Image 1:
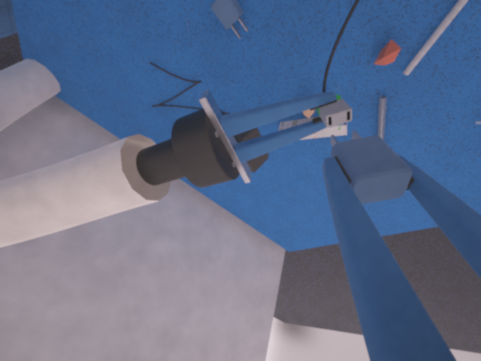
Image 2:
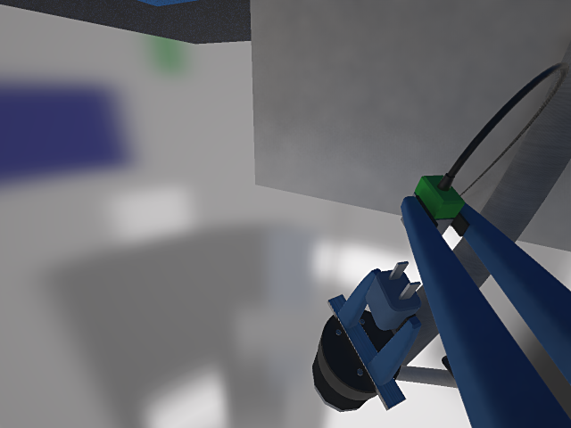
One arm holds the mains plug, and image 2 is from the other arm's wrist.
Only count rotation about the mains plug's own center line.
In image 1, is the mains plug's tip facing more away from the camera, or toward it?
away

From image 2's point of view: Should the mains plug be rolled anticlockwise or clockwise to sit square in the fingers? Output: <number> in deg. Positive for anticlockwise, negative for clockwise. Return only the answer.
13

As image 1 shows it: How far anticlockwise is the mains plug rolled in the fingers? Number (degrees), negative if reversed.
13
